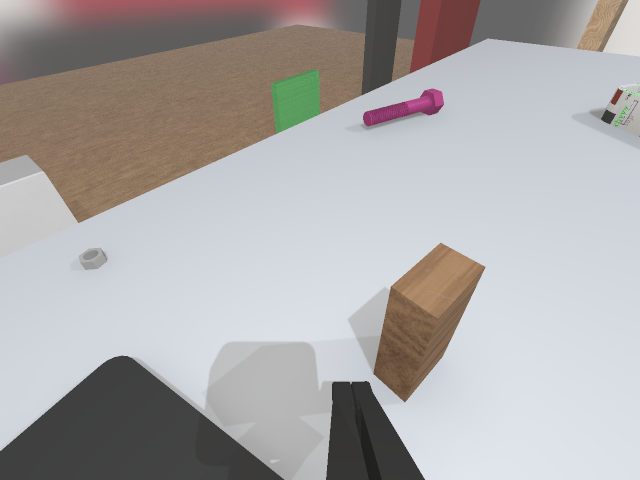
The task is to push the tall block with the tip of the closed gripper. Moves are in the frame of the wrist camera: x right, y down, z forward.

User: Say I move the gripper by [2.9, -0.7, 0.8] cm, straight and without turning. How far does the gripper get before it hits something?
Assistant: About 1.6 cm

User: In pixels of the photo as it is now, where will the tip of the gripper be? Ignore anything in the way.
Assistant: [420, 371]

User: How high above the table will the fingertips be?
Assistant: 1.9 cm

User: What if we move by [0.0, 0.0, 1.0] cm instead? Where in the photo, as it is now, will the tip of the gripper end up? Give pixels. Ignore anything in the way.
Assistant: [348, 388]

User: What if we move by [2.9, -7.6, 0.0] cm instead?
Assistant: [425, 203]
